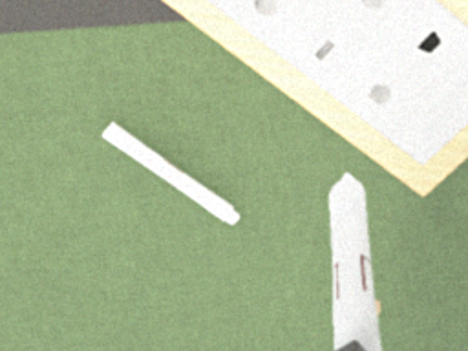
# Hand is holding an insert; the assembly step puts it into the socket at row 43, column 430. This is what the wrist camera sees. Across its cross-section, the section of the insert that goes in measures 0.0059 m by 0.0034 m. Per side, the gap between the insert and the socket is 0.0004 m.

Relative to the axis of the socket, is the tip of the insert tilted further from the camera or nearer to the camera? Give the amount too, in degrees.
further, 8°
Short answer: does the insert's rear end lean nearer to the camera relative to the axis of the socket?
yes
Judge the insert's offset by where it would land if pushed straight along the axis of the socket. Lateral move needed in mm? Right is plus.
22 mm
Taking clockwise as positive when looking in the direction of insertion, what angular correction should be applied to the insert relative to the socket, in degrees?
11°
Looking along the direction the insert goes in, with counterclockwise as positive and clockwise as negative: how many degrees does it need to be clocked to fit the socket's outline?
-11°
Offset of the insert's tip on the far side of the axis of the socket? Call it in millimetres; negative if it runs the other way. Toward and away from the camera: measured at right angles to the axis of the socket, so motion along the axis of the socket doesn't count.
13
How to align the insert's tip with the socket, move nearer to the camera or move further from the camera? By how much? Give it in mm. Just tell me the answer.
nearer, 13 mm
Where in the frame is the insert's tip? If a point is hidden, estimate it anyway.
[346, 186]
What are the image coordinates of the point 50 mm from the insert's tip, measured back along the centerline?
[355, 328]
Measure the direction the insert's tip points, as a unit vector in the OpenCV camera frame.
[0.03, -0.26, 0.97]
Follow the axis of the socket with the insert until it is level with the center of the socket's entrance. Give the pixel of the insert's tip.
[349, 94]
